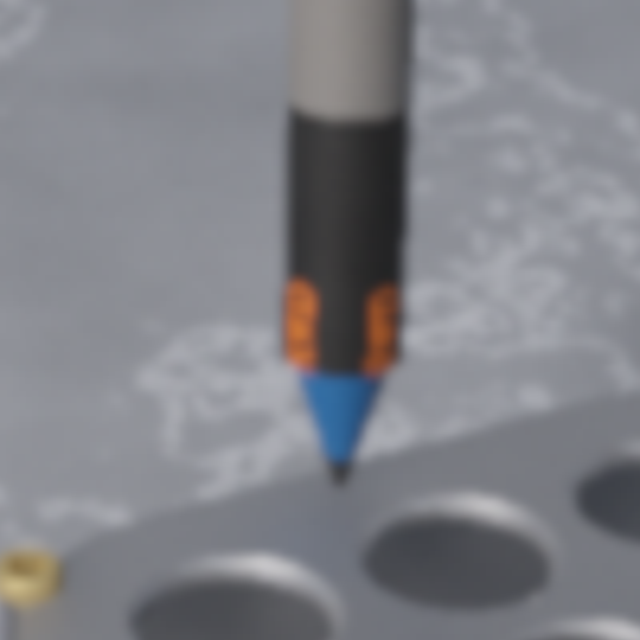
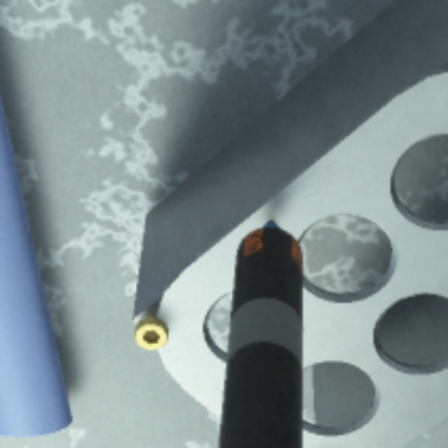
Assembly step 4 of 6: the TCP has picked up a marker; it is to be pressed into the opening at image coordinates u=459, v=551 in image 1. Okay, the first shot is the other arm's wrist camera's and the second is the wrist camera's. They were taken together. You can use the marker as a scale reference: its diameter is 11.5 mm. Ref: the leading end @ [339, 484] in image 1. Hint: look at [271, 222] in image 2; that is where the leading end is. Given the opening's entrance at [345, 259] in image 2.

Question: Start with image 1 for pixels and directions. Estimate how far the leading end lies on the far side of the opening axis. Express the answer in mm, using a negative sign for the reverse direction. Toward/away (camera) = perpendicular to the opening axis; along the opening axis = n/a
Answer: 11
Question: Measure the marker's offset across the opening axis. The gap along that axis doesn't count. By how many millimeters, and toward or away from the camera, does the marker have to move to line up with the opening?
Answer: 11 mm toward the camera.
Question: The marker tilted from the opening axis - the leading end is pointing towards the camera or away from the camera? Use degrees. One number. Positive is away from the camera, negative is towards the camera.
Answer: -6
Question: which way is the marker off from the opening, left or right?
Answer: left
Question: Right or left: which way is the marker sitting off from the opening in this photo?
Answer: left
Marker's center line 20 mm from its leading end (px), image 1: [344, 294]
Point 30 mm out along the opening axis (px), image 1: [475, 271]
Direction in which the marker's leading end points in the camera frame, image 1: [-0.05, 0.92, 0.40]
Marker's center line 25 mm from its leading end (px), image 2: [268, 287]
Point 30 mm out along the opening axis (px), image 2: [353, 355]
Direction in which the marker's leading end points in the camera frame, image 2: [0.03, -0.58, 0.82]
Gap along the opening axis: 0 mm
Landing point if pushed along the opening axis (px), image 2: [271, 222]
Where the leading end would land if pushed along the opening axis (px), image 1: [339, 486]
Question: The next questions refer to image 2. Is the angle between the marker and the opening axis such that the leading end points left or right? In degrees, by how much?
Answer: Right, 1°
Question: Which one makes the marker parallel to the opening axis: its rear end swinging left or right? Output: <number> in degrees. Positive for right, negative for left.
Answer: 1
